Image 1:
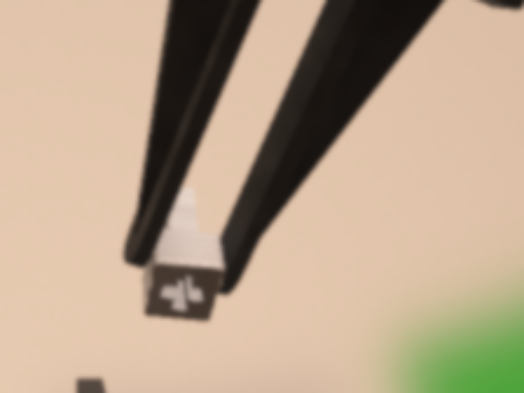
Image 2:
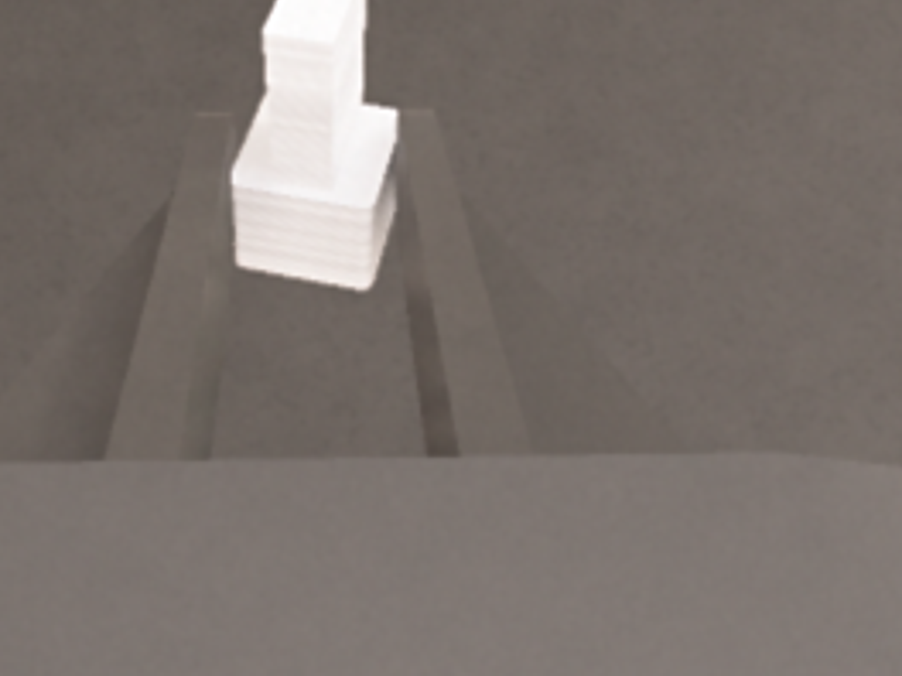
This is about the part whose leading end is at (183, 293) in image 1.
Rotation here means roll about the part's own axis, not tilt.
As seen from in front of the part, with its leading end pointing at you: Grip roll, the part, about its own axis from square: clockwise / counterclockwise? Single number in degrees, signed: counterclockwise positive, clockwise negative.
15.2
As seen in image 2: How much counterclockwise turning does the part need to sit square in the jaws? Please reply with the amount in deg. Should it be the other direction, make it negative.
15.2
